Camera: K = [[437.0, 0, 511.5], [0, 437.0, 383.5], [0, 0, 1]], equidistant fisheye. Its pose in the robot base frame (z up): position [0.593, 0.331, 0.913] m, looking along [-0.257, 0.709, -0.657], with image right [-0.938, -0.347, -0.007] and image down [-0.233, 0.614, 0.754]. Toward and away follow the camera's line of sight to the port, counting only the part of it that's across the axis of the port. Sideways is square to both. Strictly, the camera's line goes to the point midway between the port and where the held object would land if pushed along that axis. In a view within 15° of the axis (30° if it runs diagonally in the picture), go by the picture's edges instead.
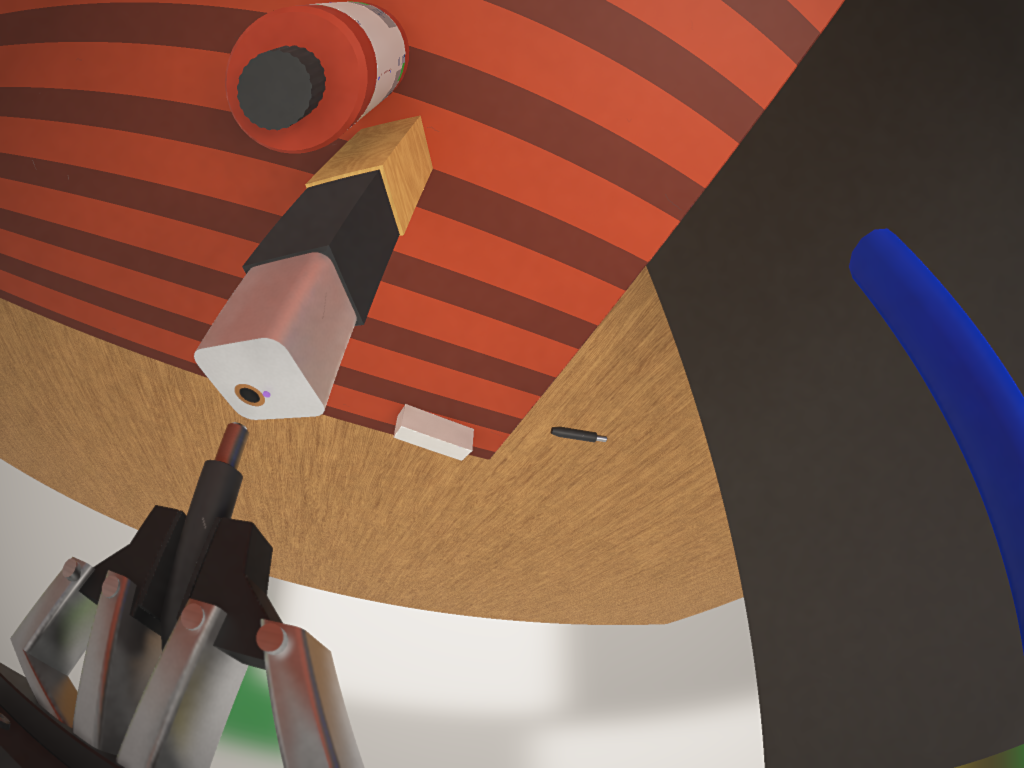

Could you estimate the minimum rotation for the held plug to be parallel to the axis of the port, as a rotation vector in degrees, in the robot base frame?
[2, 1, 0]

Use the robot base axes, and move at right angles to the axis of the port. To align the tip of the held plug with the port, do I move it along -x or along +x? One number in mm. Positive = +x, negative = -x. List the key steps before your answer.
Move right ≈ -0.8 mm, along [-0.93, 0.36, 0.00]
Move to the far side ≈ 4.9 mm, along [0.36, 0.93, 0.00]
x: -0.8 × -0.93 + 4.9 × 0.36 = 2.5 mm
=> 2.5

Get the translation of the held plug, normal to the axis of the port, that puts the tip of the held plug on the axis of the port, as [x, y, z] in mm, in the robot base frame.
[2.5, 4.3, 0.0]

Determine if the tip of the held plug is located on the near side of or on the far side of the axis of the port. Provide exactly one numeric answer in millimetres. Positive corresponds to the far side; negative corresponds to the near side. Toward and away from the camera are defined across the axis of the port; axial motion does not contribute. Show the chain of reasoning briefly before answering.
Tip at (239, 427), port at (249, 395)
Gap along the axis ≈ 11.6 mm
Pushed straight in, it lands at (256, 386)
Its miss has a component of 10.8 px to the near side
Scale that way ≈ 2.2 px/mm
Offset = 10.8 / 2.2 = 4.9 mm
=> -4.9

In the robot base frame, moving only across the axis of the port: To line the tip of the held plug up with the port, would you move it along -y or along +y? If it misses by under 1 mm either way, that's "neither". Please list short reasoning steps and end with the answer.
Move right ≈ -0.8 mm, along [-0.93, 0.36, 0.00]
Move to the far side ≈ 4.9 mm, along [0.36, 0.93, 0.00]
y: -0.8 × 0.36 + 4.9 × 0.93 = 4.3 mm
=> +y

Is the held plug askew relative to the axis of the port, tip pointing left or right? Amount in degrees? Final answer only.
left, 2 degrees

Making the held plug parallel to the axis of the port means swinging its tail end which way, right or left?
left
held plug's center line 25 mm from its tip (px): (204, 532)
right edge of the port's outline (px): (259, 400)
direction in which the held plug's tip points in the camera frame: [0.00, -0.78, 0.63]
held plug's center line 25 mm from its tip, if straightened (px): (201, 530)
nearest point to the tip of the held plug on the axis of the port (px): (232, 434)
